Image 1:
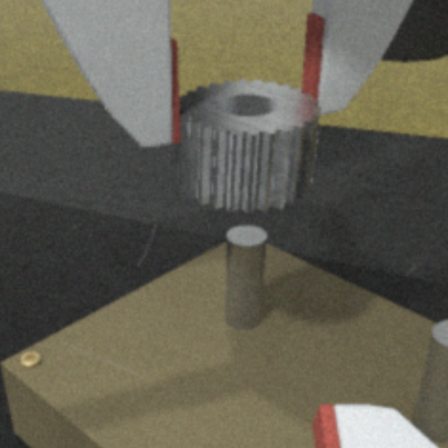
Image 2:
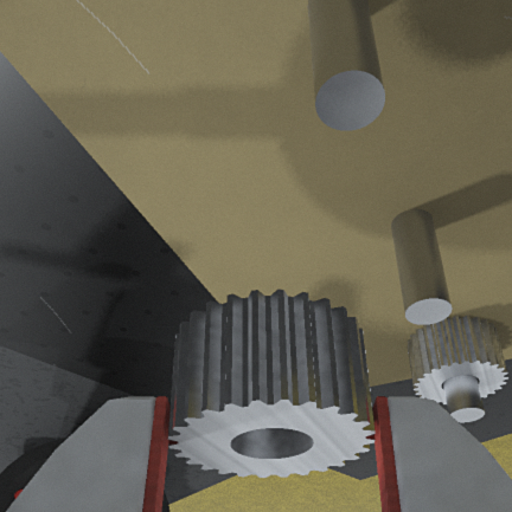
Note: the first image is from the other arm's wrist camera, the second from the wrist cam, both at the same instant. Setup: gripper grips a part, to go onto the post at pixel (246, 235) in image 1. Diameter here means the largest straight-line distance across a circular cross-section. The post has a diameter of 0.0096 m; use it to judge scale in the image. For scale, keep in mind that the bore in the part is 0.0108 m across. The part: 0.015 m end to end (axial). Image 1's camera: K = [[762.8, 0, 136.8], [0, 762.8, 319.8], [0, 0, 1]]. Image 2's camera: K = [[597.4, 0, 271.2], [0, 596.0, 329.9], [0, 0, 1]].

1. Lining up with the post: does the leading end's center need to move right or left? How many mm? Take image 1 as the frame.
right, 1.3 mm
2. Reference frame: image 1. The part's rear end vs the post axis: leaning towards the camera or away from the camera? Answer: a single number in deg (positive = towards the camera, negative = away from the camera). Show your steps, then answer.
If it were straight, the part would be seen about 64° from end-on
It's seen about 63° from end-on
Its rear end leans 64 - 63 = 1° towards the camera, so its leading end points away from the camera
Final answer: 1
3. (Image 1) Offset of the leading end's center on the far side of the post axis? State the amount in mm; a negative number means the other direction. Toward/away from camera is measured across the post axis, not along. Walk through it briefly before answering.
Image 1: leading end at x=243, y=179, post at x=246, y=235
Image 2: leading end at x=269, y=344, post at x=350, y=102
Let g be the gap along the axis, d the offset away from image 1's camera, and s the offset to the right in image 1
s ≈ -1.3 mm
In image 1 it looks 11.0 mm out along the axis: 0.86 g + 0.5 d = 11.0
In image 2 it looks 30.1 mm out along the axis: 0.59 g - 0.63 d + 0.5 s = 30.1
Solving: g = 26.7 mm, d = -23.8 mm
Final answer: -23.8
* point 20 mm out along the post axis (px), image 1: x=250, y=158
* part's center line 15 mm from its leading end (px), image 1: x=247, y=105
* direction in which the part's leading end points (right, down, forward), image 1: [0.03, 0.80, 0.61]
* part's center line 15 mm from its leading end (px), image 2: x=272, y=443
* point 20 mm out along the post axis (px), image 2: x=363, y=206
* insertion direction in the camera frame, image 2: [-0.01, -0.84, 0.55]
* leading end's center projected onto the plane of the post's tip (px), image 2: x=268, y=210
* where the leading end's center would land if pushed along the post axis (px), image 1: x=238, y=290
